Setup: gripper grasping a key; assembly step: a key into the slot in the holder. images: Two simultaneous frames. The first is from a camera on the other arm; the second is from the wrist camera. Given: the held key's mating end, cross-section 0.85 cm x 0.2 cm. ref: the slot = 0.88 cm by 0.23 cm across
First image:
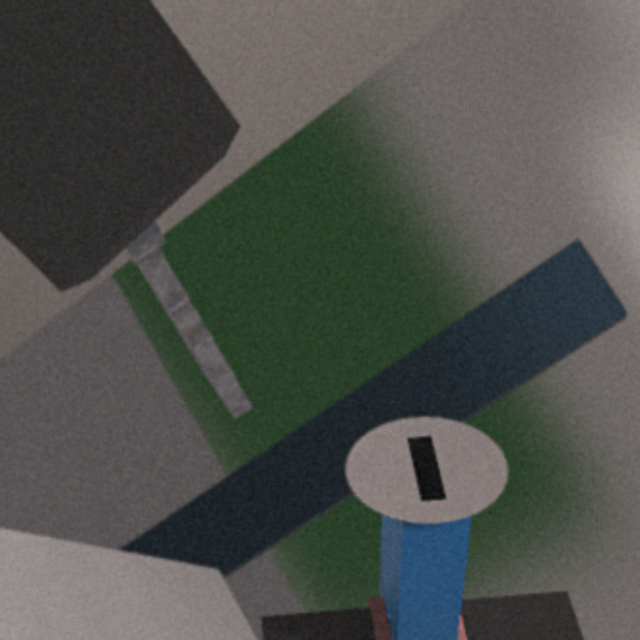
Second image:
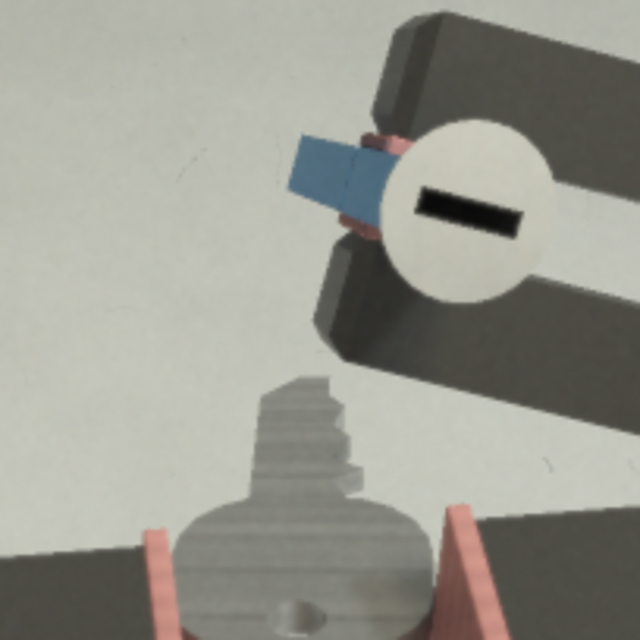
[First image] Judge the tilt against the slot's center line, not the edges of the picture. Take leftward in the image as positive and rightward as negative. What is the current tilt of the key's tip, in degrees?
-23.5°

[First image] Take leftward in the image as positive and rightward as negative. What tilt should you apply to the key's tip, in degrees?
23.5°

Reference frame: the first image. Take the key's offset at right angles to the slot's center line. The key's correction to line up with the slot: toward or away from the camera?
Toward

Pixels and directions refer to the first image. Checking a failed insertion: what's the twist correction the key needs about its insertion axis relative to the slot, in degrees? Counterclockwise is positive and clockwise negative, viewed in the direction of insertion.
-18.4°

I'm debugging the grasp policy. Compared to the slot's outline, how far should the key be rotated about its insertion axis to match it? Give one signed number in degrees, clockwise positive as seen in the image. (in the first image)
18.4°

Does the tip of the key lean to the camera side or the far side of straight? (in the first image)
It leans to the camera side, by 4.0°.
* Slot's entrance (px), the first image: (426, 468)
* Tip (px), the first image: (239, 407)
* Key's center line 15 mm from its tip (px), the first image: (158, 273)
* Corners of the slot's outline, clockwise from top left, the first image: (406, 438), (431, 436), (447, 499), (420, 502)
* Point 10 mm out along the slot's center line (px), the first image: (432, 376)
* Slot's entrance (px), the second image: (468, 212)
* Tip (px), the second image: (314, 387)
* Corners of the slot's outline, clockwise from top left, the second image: (421, 185), (524, 212), (515, 240), (413, 213)
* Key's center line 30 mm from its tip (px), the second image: (298, 611)
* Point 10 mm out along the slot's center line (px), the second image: (503, 223)
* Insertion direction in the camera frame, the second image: [-0.06, -0.29, 0.96]
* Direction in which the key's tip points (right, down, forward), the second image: [0.14, -0.61, 0.78]
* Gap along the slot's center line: 2 mm
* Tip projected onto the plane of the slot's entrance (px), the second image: (310, 383)
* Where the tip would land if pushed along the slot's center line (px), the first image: (241, 422)

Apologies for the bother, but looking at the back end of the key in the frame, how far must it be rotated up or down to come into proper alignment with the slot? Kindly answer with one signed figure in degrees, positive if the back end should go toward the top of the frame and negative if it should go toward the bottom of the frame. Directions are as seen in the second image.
+20.9°

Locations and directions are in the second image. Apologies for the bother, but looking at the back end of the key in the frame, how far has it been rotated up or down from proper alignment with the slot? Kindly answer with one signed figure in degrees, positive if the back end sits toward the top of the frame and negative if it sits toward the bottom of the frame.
-20.9°
